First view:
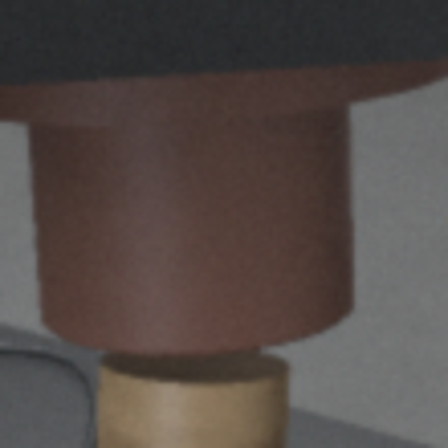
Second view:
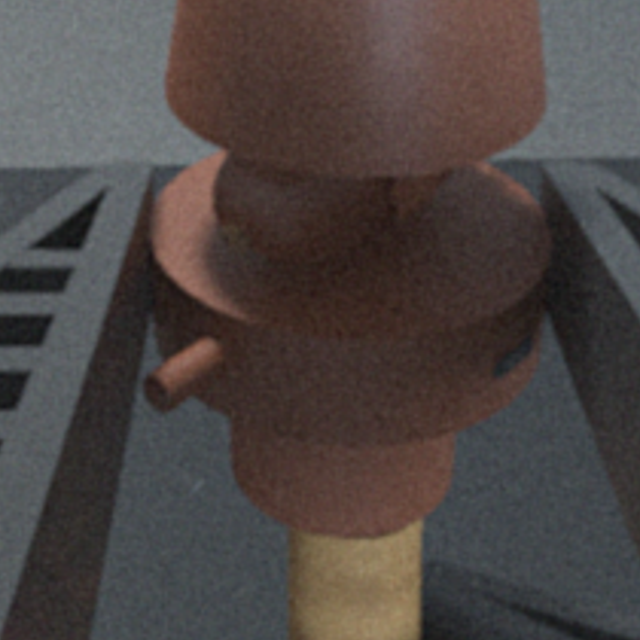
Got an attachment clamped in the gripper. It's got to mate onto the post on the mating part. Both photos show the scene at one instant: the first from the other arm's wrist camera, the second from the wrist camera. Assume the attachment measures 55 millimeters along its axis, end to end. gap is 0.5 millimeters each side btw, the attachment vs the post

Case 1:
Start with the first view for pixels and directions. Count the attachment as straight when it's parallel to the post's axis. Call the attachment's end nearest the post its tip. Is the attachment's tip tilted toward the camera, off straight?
No.

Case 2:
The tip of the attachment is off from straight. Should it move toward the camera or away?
toward

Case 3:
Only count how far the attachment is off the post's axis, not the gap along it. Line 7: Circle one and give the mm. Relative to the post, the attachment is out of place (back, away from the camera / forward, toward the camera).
Back, away from the camera, 1.8 mm

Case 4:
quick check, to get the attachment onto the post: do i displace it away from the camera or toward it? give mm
toward the camera, 1.8 mm

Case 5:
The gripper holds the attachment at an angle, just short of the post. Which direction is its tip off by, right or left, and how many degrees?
Right, 4 degrees

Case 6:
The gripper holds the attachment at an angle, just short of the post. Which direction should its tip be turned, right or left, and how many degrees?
Left, 4 degrees

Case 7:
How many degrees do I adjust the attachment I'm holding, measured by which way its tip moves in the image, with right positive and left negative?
-4°
